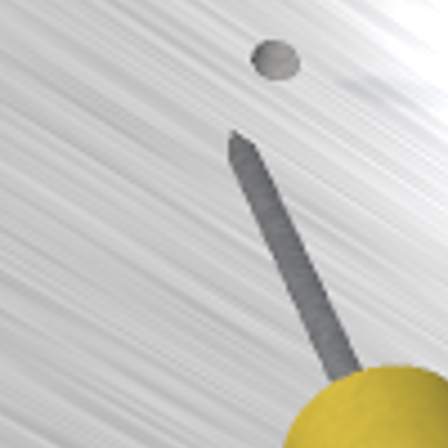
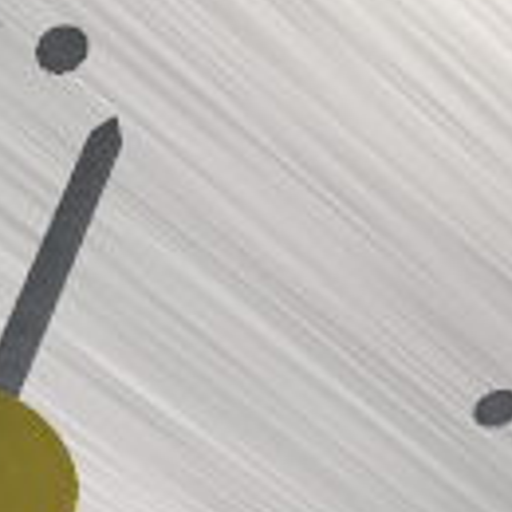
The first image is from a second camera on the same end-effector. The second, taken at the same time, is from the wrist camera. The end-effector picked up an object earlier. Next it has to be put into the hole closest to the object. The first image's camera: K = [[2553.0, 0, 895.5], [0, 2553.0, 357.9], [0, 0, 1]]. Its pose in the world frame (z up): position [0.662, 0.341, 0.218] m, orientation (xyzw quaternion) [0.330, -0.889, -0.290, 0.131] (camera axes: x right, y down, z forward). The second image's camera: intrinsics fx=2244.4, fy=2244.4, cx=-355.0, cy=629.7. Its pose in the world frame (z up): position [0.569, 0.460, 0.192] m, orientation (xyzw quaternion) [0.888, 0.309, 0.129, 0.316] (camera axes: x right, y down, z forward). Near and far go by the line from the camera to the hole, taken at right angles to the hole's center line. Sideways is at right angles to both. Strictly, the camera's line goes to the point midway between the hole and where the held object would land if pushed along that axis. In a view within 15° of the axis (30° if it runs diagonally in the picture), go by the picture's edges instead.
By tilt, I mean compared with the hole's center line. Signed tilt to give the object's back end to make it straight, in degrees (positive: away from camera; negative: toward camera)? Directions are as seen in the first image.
+9°
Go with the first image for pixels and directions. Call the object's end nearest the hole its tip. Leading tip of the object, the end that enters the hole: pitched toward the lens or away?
Away
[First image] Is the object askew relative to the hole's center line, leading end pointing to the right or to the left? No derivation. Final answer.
Left
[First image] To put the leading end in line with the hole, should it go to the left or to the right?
Right
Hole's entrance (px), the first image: [275, 61]
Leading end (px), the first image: [232, 132]
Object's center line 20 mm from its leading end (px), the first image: [306, 291]
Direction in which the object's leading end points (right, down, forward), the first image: [-0.41, -0.54, 0.73]
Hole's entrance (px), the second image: [62, 49]
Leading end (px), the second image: [114, 117]
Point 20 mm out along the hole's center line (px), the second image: [127, 212]
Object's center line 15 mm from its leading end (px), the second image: [60, 247]
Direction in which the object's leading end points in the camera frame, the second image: [0.34, -0.62, 0.71]
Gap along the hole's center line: 0.0091 m
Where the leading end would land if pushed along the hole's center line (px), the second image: [85, 48]
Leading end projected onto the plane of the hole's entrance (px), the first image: [254, 61]
